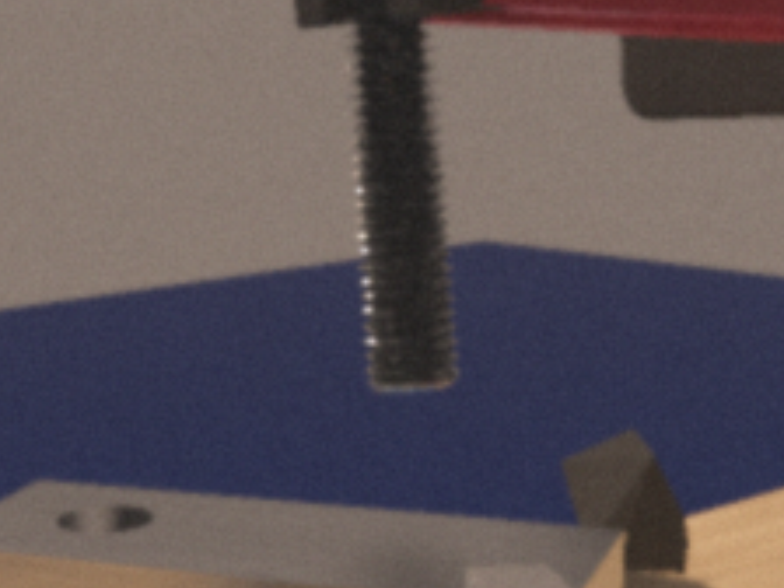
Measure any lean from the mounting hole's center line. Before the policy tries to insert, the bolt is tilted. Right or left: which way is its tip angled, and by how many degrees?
Right, 4 degrees
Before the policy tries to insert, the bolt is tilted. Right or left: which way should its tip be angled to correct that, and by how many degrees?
Left, 4 degrees
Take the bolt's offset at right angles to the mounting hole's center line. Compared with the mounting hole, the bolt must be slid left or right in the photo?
Left
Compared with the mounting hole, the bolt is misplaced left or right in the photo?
Right
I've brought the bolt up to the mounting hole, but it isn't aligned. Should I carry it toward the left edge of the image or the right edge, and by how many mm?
The left edge, 33.0 mm
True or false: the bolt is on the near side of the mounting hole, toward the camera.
False
